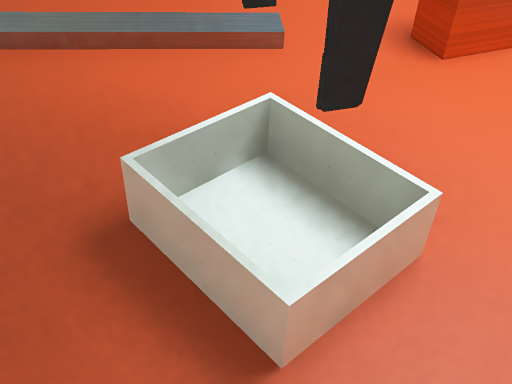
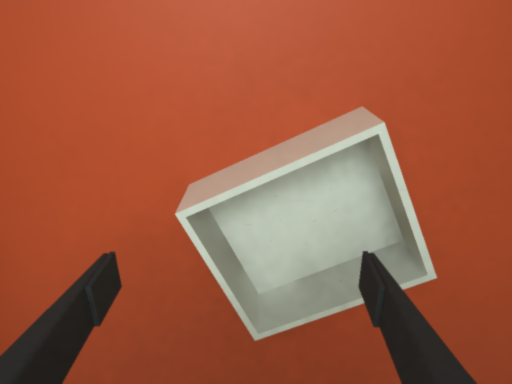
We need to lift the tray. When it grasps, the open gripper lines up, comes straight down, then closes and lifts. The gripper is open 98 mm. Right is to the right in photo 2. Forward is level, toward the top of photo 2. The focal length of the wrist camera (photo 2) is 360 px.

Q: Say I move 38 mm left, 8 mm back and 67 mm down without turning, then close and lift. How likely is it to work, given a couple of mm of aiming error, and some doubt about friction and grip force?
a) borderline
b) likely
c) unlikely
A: b

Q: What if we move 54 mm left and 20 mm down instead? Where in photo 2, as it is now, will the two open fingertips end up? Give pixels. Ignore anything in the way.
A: (19, 241) and (231, 241)
